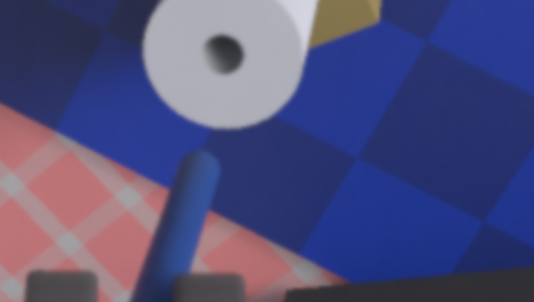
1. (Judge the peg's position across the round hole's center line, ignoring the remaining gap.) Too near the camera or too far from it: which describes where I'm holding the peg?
Too far from it.

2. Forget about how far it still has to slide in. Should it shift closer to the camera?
Yes

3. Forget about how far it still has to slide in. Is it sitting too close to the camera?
No
